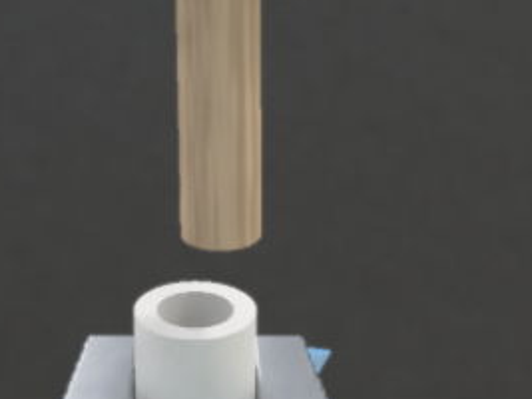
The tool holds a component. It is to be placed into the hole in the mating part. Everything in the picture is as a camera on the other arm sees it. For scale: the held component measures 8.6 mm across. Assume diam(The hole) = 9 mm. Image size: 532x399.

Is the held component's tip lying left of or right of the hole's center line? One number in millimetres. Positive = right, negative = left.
+2.8
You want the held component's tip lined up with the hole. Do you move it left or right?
Left
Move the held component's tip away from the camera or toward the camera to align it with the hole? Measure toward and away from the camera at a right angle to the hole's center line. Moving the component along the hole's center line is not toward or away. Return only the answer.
Away
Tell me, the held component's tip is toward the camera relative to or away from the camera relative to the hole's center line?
Toward
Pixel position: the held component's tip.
(220, 233)
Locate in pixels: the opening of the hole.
(195, 309)
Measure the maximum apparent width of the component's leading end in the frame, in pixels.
79 px
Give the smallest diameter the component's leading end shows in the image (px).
32 px
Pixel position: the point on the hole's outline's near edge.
(194, 328)
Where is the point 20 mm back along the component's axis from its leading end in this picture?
(218, 54)
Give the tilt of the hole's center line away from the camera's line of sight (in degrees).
63°
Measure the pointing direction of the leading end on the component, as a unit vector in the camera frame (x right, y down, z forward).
[0.02, 0.97, 0.24]
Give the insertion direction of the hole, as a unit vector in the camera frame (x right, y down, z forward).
[0.00, 0.97, 0.24]
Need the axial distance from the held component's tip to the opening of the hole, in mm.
11.2 mm
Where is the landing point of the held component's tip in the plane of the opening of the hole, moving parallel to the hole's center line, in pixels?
(220, 328)
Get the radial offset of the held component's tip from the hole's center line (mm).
5.3 mm
